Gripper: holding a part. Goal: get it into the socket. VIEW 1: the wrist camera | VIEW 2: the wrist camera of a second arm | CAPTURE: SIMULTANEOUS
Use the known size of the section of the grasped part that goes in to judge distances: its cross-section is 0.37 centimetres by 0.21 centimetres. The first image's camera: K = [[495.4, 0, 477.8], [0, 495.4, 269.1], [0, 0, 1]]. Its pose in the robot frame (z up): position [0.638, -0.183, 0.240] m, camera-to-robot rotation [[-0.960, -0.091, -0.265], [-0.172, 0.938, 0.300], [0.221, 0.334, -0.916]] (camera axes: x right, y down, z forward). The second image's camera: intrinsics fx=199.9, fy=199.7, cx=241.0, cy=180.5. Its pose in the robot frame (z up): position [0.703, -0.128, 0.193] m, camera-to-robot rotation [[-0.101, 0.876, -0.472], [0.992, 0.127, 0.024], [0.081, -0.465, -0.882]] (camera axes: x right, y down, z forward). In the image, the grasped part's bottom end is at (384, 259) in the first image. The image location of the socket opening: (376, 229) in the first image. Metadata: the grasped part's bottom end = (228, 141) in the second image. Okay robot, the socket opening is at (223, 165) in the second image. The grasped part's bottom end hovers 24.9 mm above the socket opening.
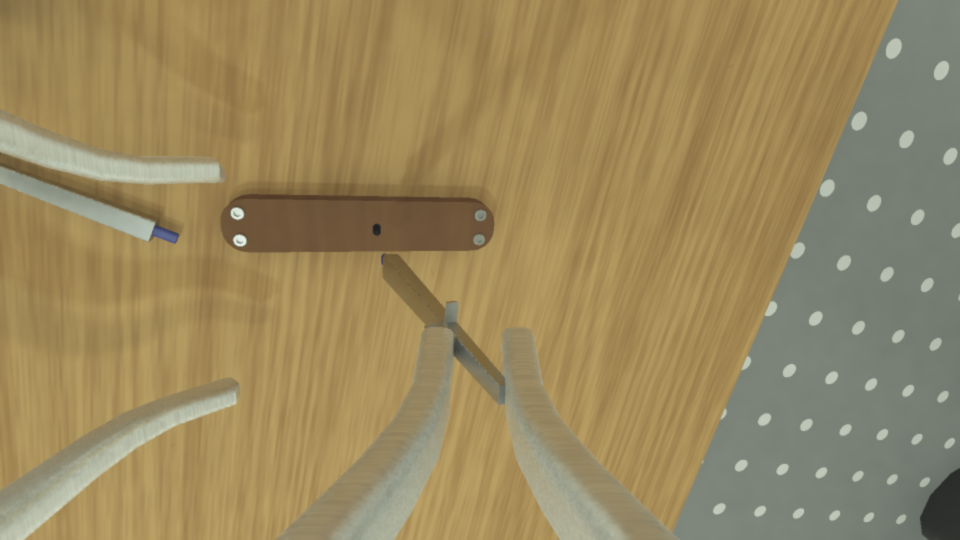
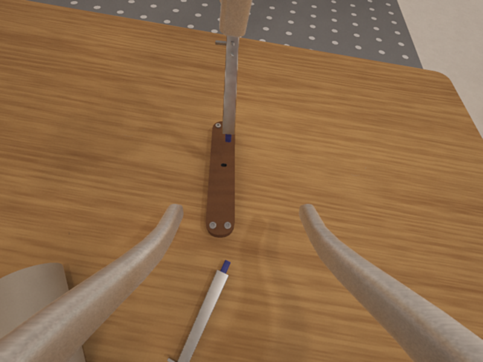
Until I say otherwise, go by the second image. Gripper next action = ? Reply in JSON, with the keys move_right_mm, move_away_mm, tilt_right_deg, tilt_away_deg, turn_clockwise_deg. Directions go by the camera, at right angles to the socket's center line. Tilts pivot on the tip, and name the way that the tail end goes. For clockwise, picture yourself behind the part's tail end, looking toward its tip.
{"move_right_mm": -2.4, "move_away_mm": -1.3, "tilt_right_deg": -1, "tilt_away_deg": -13, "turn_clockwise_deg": -2}
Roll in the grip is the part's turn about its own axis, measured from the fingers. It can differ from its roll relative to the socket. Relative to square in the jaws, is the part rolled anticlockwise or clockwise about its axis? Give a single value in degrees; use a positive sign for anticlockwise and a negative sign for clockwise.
-6.0
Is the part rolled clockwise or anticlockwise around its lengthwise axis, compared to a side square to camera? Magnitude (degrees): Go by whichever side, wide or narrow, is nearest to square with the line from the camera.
Can't tell exactly from this view: somewhere between 40.0 deg clockwise and 13.0 deg anticlockwise. A closer look or another angle would help.
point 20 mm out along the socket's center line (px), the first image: (378, 246)
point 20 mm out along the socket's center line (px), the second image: (224, 147)
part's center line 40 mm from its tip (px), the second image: (231, 70)
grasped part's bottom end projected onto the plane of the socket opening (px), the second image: (227, 163)
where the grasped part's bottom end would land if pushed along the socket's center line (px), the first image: (380, 236)
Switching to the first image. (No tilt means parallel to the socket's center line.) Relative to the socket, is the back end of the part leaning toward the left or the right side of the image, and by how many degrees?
Toward the right side, 13.1 degrees
